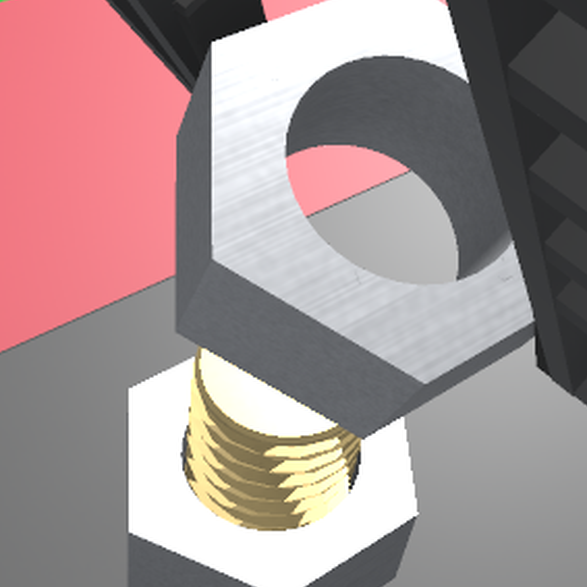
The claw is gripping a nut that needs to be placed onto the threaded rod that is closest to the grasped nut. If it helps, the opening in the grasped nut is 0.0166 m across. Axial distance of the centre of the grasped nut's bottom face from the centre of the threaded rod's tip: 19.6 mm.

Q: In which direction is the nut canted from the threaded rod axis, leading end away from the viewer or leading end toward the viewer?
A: Away
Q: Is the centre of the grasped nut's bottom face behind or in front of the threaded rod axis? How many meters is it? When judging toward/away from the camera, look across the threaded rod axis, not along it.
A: In front, 0.0023 m
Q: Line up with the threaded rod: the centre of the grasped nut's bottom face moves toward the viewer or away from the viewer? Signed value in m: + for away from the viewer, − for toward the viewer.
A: 0.0023
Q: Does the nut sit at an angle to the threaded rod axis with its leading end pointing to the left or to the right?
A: Left
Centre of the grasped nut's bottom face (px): [353, 245]
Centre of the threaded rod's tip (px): [287, 363]
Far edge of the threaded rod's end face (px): [301, 298]
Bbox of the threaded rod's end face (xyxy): [200, 296, 372, 436]
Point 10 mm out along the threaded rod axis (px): [300, 292]
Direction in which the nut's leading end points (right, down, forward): [-0.41, 0.38, 0.83]
